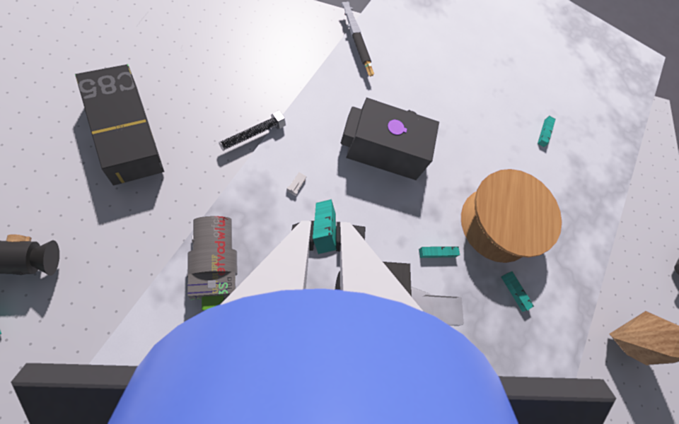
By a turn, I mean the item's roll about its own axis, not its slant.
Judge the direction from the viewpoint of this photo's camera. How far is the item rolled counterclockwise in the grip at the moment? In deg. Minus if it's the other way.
+17.2
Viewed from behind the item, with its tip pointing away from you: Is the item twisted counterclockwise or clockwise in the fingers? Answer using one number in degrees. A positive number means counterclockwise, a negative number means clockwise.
+17.2
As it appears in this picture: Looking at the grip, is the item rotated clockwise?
no
